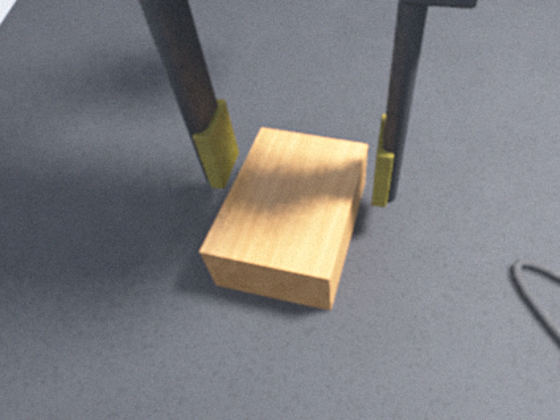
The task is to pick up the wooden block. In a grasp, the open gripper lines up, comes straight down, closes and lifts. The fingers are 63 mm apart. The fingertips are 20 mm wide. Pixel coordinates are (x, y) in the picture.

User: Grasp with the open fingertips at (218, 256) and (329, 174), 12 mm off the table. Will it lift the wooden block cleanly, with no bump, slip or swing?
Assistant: No
